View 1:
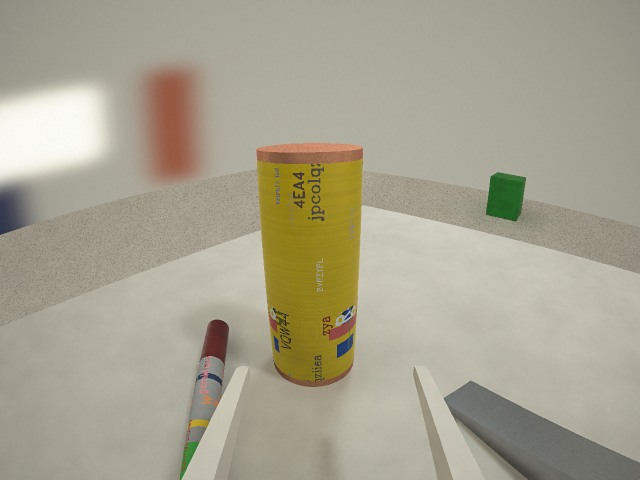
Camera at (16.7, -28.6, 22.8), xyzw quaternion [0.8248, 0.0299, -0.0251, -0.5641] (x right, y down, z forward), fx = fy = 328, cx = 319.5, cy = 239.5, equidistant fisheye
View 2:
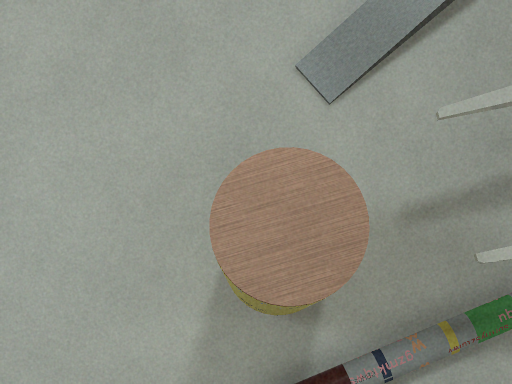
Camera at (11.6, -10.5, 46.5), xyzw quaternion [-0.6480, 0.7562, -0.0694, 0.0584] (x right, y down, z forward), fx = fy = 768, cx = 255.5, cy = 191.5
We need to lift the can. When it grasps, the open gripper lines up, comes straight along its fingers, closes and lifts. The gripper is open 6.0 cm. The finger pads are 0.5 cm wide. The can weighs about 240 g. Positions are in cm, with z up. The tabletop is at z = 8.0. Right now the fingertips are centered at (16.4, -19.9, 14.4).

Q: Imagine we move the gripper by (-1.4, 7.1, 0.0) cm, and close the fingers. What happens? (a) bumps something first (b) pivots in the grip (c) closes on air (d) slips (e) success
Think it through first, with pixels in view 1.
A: Open fingertips: (258, 278) and (366, 278)
Their height above the table: 6.4 cm
Way in: clear.
The fingers overlap it by 2.0 cm from their tips.
Width at the pads: 5.0 cm
Once gripped, the pads press on it about 15° from head-on.
Weight: about 240 g
Center of mass: (311, 268)
The pads can hold that.
Answer: e

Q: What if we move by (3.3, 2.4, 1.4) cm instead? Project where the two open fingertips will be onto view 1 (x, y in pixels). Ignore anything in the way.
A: (344, 308) and (483, 303)

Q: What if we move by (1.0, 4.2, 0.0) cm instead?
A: (293, 310) and (420, 308)
